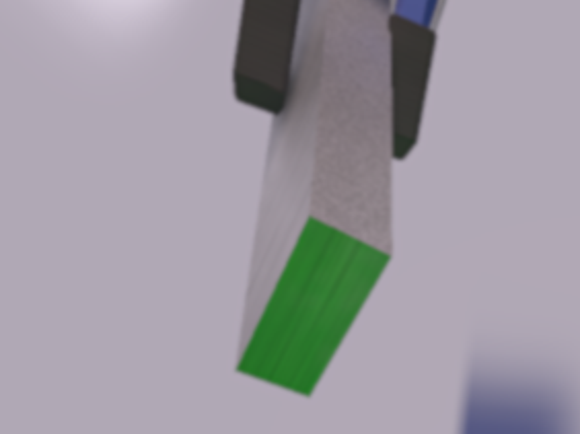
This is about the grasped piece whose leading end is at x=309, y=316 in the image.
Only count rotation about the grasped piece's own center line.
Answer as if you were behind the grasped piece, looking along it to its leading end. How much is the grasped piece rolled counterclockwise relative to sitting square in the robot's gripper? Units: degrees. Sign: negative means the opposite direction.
11
